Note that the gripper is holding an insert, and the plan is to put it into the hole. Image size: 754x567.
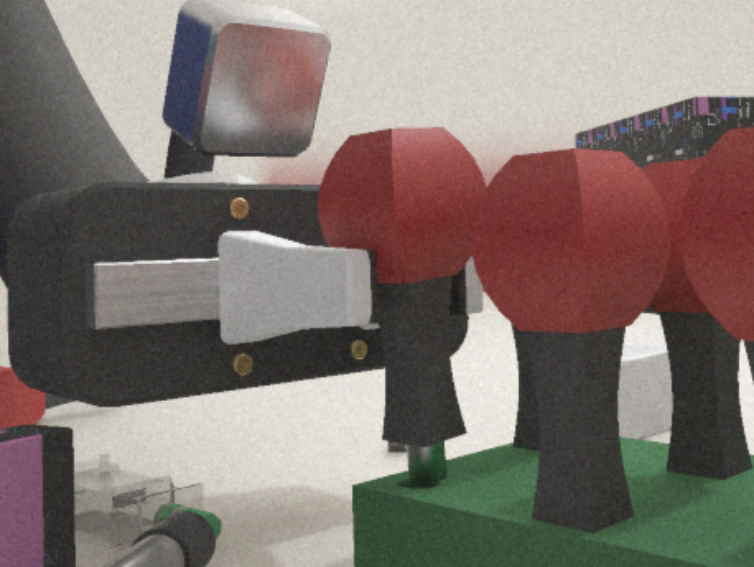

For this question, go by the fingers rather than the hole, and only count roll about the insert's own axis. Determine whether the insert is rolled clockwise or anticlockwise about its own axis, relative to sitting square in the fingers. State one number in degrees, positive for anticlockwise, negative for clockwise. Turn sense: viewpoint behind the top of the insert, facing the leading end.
+2.3
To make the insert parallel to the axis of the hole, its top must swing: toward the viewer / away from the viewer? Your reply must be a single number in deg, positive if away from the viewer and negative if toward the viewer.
+2.7
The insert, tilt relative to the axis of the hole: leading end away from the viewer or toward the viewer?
Away
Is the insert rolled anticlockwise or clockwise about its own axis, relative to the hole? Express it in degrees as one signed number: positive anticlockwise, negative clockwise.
-1.9
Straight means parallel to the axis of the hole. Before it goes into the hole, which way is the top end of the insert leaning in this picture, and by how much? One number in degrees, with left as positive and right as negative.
3.3°
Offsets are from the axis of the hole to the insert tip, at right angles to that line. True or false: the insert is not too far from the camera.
False
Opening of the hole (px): (417,483)
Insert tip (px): (428,477)
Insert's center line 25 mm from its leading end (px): (417,365)
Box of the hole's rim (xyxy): [397, 478, 438, 488]
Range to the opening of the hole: 22.1 cm
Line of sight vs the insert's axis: 74.0°
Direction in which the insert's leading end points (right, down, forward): [0.09, 1.00, 0.00]
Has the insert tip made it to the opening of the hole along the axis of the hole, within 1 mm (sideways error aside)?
Yes
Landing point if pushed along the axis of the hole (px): (428,478)
